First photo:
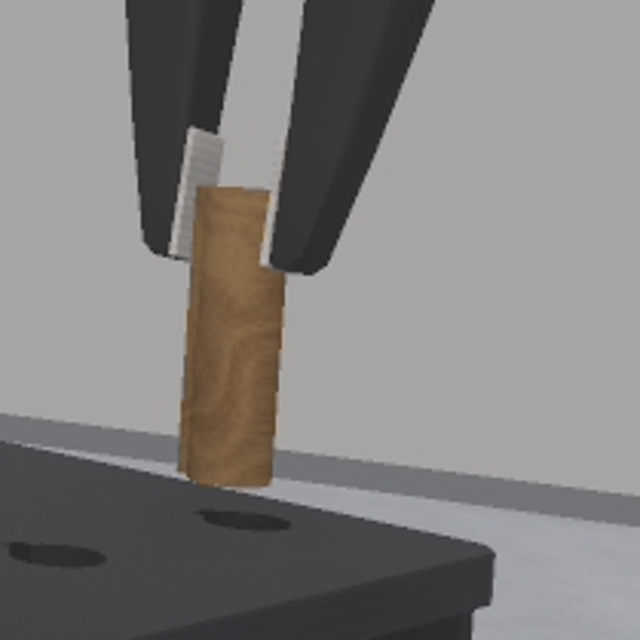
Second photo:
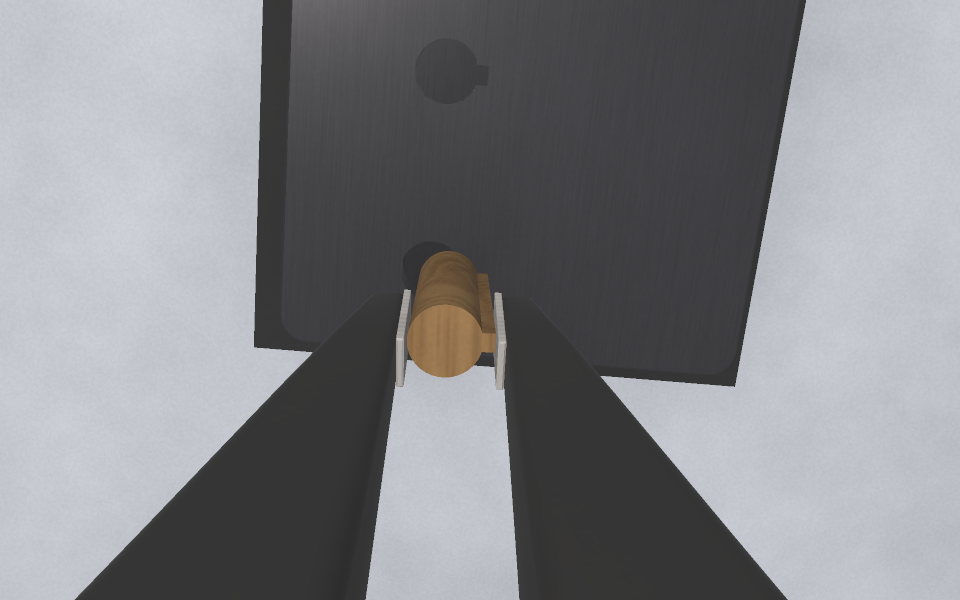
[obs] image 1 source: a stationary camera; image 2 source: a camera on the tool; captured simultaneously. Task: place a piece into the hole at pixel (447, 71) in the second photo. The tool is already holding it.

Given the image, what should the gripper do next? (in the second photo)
Twist the piece 3° clockwise, as seen from its back end. Shift the piece 38 mm toward the top of the picture. Then push it straight in.
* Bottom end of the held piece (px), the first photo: [228, 480]
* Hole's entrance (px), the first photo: [57, 555]
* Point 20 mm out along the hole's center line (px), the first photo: [68, 383]
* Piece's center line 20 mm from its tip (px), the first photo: [239, 326]
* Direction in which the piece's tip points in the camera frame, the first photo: [-0.06, 1.00, 0.05]
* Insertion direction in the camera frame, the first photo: [-0.06, 1.00, 0.05]
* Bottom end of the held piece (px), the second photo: [448, 279]
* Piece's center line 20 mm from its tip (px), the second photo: [447, 308]
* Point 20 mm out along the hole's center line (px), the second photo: [445, 71]
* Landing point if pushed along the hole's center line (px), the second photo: [448, 273]
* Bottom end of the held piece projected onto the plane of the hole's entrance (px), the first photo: [226, 515]
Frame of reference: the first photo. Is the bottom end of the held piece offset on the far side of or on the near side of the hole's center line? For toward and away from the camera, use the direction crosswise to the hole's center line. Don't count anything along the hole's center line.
Far side
